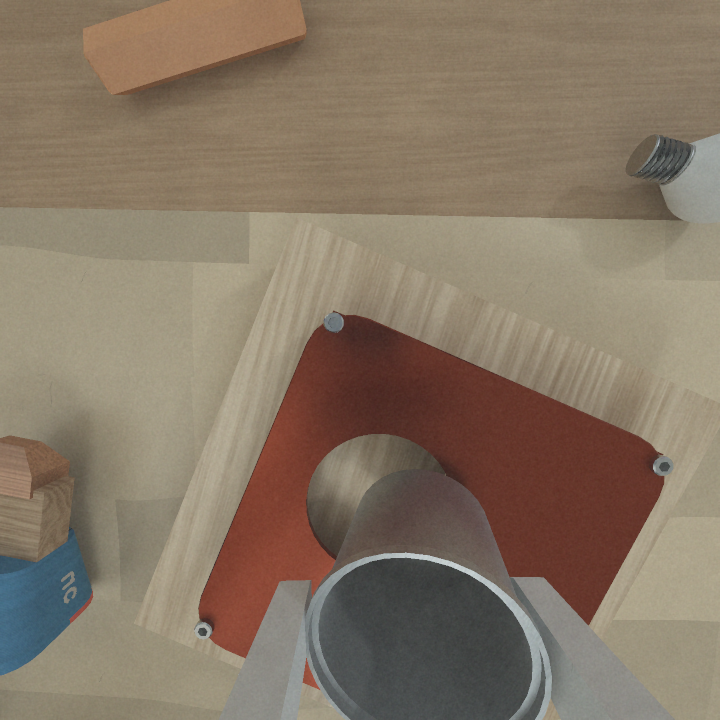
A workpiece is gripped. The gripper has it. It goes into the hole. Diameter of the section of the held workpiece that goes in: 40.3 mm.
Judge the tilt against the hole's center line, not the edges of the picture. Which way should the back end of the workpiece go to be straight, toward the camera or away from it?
Toward the camera, by 2°.
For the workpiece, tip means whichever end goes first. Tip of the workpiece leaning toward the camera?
Yes
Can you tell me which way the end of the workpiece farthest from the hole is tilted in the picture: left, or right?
Left
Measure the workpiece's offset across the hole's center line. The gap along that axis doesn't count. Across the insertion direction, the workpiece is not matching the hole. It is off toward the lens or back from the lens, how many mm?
Back from the lens, 7 mm.
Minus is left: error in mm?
11 mm
